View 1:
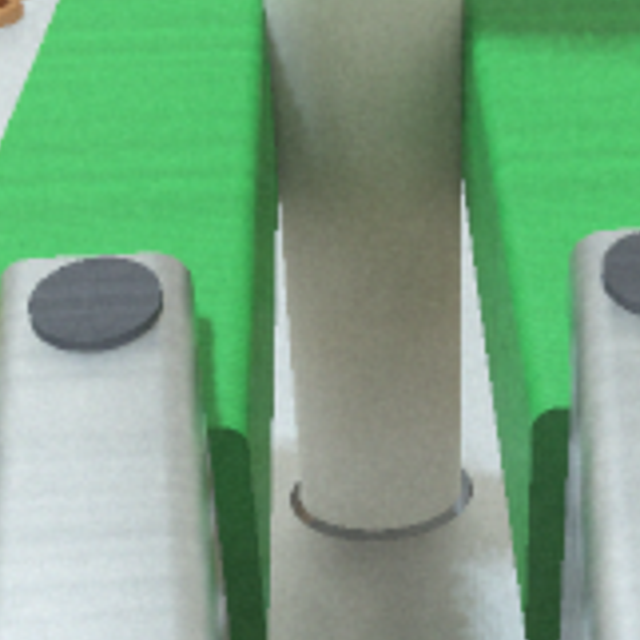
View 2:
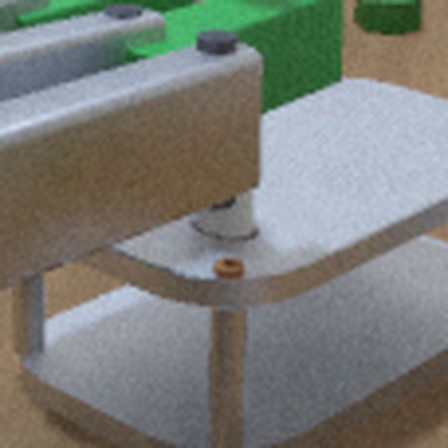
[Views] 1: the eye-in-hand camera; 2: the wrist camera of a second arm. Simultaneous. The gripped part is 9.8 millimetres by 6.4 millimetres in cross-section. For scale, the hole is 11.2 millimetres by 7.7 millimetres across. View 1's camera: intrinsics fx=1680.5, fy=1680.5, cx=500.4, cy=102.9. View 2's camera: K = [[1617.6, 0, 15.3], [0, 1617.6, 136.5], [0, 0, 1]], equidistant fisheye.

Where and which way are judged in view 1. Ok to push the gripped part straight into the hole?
Yes. It's lined up and straight, so guide it straight in.

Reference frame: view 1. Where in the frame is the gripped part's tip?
(381, 494)

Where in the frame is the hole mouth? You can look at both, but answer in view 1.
(382, 493)

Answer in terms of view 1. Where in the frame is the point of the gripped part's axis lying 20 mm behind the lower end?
(372, 233)

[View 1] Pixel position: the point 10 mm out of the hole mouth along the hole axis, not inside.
(377, 370)

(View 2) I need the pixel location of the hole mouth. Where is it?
(224, 227)

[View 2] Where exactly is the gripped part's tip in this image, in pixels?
(223, 226)

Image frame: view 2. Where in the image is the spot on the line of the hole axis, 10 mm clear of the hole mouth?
(225, 160)

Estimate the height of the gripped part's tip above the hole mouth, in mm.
0.2

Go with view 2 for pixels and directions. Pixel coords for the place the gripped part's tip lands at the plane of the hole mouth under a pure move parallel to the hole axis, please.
(223, 227)

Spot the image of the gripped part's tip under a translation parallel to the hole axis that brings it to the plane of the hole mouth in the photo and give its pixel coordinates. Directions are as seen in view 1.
(381, 496)
